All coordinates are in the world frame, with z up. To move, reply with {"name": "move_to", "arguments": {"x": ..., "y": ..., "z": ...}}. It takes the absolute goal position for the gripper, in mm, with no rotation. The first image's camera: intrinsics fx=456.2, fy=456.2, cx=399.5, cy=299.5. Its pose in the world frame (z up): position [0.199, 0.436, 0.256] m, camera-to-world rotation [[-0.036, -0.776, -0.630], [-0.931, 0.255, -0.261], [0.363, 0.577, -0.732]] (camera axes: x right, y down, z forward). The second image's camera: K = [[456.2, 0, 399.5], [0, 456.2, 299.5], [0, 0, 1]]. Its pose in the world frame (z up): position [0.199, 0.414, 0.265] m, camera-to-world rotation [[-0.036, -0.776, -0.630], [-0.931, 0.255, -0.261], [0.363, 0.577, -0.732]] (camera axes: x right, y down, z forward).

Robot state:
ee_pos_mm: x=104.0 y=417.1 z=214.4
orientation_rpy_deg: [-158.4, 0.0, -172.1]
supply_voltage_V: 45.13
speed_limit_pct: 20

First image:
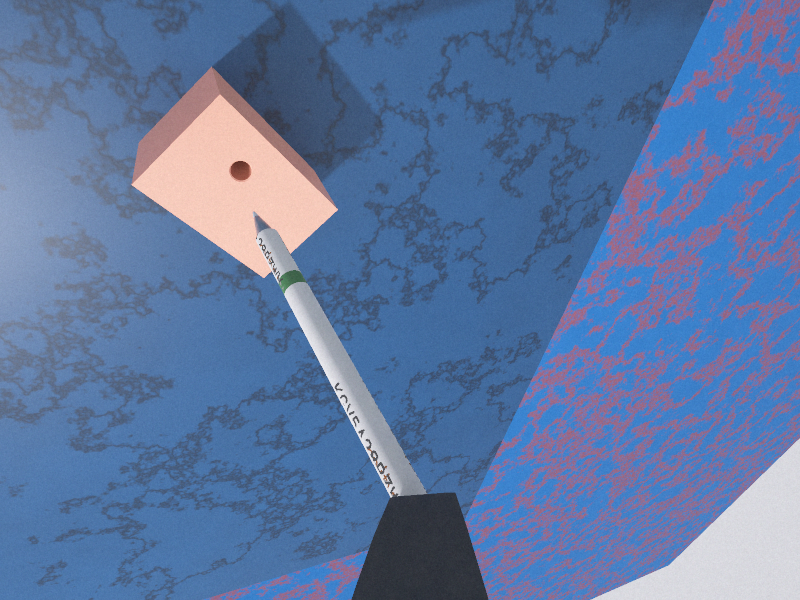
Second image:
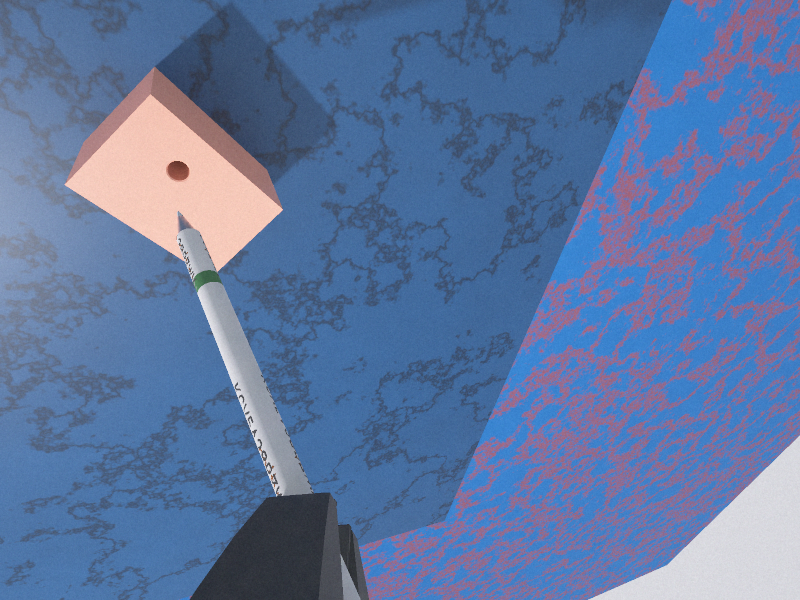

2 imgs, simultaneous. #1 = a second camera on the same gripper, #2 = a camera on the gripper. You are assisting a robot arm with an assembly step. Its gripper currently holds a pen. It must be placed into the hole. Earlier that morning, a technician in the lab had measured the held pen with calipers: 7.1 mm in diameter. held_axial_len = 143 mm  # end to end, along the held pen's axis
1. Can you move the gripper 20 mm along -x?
{"name": "move_to", "arguments": {"x": 84.0, "y": 417.1, "z": 214.4}}
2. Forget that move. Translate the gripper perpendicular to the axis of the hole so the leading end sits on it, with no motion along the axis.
{"name": "move_to", "arguments": {"x": 102.7, "y": 417.2, "z": 214.4}}
